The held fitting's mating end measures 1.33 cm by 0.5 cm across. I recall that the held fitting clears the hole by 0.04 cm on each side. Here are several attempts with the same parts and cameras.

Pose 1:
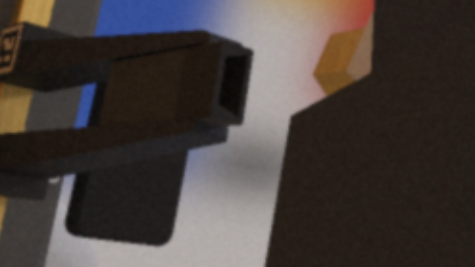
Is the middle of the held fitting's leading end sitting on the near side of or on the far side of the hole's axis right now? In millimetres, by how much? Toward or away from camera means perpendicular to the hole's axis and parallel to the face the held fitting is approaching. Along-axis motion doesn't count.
far side, 4.2 mm
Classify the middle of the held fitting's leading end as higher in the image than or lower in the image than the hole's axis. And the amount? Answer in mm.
higher, 1.7 mm
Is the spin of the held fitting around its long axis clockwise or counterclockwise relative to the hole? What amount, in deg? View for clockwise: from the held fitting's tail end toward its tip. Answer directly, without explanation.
clockwise, 19.9°
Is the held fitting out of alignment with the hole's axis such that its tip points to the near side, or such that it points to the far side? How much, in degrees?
far side, 2.0°

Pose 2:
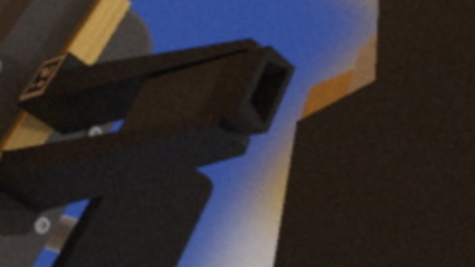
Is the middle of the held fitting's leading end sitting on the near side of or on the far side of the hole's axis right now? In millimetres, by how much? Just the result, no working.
near side, 8.0 mm
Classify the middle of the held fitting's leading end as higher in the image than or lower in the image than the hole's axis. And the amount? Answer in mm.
lower, 6.8 mm
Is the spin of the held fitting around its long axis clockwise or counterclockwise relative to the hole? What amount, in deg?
clockwise, 6.0°
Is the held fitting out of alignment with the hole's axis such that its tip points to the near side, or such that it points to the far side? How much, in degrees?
near side, 11.1°

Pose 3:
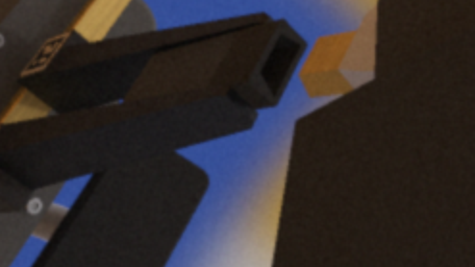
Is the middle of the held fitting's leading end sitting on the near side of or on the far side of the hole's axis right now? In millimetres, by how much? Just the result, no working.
near side, 1.6 mm
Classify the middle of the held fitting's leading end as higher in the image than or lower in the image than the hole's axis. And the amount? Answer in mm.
lower, 2.0 mm
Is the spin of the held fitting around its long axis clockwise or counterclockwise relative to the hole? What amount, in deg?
clockwise, 1.7°
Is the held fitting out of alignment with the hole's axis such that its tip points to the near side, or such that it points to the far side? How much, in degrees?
near side, 1.7°

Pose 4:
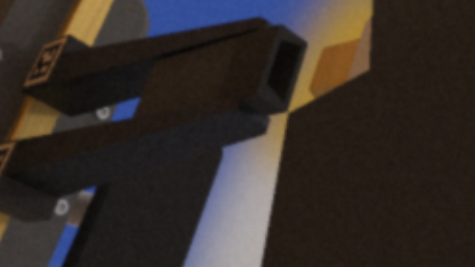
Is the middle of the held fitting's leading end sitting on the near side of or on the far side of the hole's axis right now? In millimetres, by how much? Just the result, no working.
near side, 2.4 mm
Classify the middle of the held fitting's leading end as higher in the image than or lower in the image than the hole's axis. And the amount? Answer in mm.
lower, 3.4 mm
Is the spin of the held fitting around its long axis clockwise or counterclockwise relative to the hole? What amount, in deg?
clockwise, 3.0°
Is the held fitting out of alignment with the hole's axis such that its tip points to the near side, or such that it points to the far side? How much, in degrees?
0.0°

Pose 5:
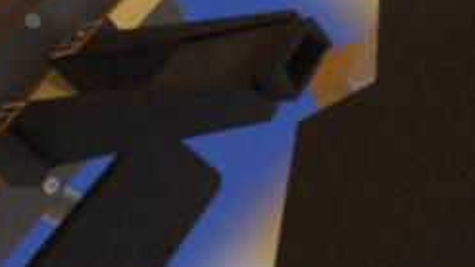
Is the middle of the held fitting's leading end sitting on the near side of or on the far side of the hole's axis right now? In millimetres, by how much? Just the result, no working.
near side, 5.4 mm
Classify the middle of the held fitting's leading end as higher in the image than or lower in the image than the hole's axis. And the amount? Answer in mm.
lower, 4.5 mm
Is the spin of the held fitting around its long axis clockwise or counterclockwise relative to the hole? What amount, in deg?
counterclockwise, 3.9°
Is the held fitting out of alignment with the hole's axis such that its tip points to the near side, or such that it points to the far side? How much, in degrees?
near side, 0.4°

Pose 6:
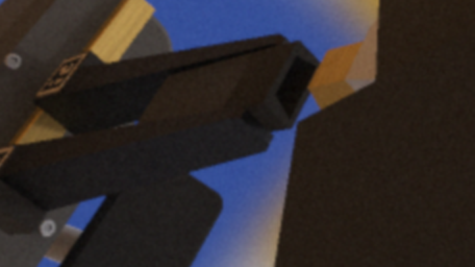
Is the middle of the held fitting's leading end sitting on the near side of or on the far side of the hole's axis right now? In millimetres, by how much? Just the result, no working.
0.0 mm
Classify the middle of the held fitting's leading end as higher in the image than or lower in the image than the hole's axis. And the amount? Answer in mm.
0.0 mm
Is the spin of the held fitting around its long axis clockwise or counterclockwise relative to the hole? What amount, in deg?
0.0°
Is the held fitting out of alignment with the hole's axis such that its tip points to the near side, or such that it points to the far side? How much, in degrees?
0.0°

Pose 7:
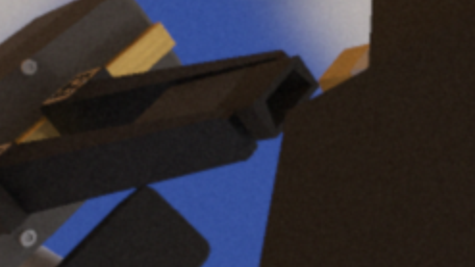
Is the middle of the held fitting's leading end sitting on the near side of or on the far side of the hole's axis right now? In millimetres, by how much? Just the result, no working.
far side, 5.2 mm
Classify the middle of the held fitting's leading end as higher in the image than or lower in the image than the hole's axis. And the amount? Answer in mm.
higher, 2.1 mm
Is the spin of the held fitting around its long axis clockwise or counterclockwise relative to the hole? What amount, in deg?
counterclockwise, 1.8°
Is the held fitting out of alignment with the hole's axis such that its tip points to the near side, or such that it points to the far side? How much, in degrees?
far side, 3.8°

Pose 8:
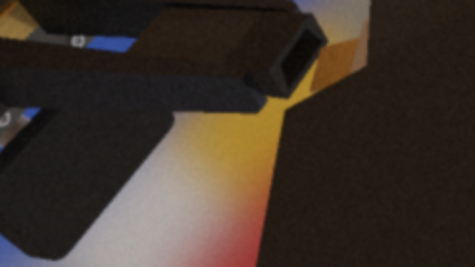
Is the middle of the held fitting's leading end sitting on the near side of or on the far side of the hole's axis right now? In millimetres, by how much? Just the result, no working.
near side, 2.6 mm
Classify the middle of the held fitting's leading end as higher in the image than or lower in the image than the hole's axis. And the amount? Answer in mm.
lower, 3.6 mm
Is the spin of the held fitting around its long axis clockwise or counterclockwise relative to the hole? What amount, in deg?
counterclockwise, 15.5°
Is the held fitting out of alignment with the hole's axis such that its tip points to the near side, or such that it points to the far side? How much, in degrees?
far side, 6.0°
